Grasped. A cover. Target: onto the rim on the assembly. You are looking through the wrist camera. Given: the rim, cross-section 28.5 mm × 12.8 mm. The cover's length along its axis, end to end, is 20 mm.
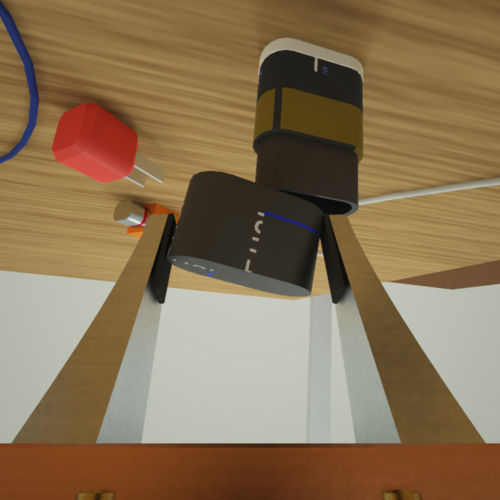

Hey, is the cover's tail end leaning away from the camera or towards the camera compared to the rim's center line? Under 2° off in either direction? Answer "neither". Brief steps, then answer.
Leading end at (257, 201)
10 mm back along its center line: (248, 239)
If it were straight, that would be at (254, 240)
The difference has a component of 0.7 px towards the camera
At about 1.22 px/mm, that's 0.7 / 1.22 = 0.6 mm
Its tail end leans asin(0.6 / 10) = 3° that way, so its leading end points away from the camera
=> towards
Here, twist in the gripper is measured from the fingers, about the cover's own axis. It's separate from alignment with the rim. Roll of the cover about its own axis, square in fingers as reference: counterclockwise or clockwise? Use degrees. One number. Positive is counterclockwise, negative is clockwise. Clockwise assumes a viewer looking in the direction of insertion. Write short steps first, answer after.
Across its leading end, its midline runs from (190, 179) to (317, 221)
Square in the fingers, that would run from (191, 188) to (325, 214)
So it's rolled about 17° clockwise
=> -17
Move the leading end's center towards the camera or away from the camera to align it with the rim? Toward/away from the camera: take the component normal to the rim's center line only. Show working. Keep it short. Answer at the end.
Leading end at (257, 201), rim at (306, 204)
Gap along the axis ≈ 2.8 mm
Pushed straight on, it lands at (258, 191)
Its miss has a component of 11.2 px towards the camera
Scale that way ≈ 1.59 px/mm
Offset = 11.2 / 1.59 = 7.0 mm
=> away
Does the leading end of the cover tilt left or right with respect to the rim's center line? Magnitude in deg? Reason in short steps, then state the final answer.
Leading end at (257, 201)
10 mm back along its center line: (248, 239)
If it were straight, that would be at (254, 240)
The difference has a component of 5.3 px left
At about 4.17 px/mm, that's 5.3 / 4.17 = 1.3 mm
Its tail end leans asin(1.3 / 10) = 7° that way, so its leading end points right
=> right, 7°
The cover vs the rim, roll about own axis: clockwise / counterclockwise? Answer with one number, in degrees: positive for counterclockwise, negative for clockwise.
-2
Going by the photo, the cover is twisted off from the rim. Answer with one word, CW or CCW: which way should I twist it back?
CCW
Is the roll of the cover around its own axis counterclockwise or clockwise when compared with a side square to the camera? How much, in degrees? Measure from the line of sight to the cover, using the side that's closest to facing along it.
clockwise, 13°
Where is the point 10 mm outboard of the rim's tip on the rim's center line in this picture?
(304, 240)
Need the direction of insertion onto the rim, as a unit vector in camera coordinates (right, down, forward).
[0.08, -0.96, 0.25]
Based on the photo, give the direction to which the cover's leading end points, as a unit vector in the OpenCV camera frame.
[0.21, -0.93, 0.29]
